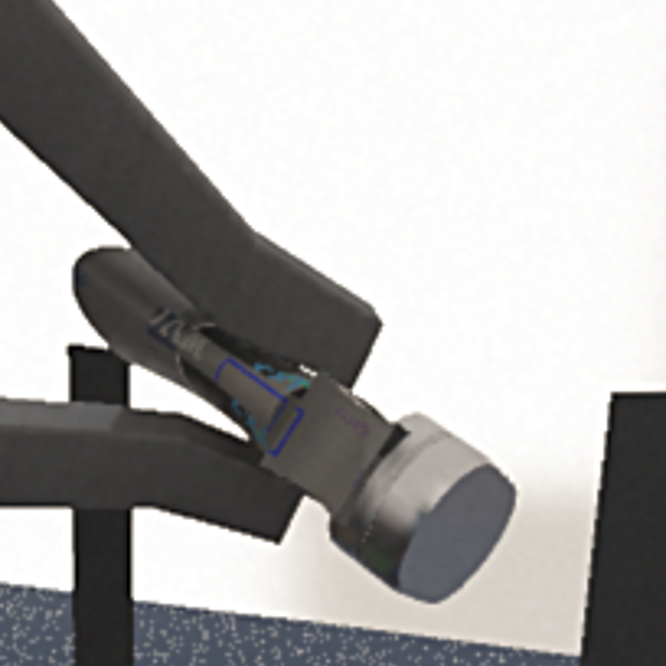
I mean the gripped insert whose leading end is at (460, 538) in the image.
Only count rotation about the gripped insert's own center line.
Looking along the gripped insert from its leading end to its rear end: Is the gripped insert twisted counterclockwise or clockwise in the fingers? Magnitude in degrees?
16° clockwise

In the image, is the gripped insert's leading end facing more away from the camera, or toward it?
toward

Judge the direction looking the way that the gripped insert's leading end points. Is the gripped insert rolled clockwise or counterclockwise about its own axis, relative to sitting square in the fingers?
counterclockwise

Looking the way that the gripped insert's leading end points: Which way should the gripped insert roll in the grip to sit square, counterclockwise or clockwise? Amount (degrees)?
16° clockwise
